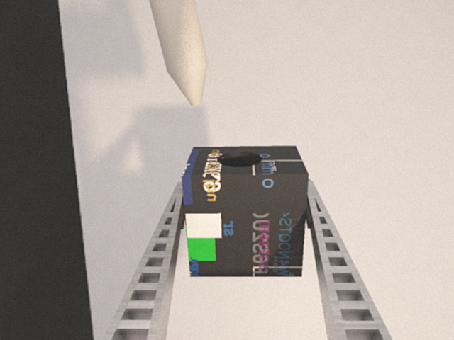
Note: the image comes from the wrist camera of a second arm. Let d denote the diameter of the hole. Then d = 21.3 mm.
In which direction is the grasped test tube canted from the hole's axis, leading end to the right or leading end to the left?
Right
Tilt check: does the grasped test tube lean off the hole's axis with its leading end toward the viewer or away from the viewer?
Toward
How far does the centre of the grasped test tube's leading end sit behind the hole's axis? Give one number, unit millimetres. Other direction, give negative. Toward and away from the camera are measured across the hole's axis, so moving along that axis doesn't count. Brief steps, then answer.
Leading end at (196, 104), hole at (239, 158)
Gap along the axis ≈ 25.4 mm
Pushed straight in, it lands at (199, 157)
Its miss has a component of 3.3 px away from the viewer
Scale that way ≈ 0.73 px/mm
Offset = 3.3 / 0.73 = 4.5 mm
So: 4.5
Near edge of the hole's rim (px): (241, 167)
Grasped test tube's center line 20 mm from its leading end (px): (185, 59)
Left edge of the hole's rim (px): (216, 159)
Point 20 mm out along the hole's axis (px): (238, 117)
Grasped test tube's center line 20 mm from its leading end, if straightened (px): (193, 58)
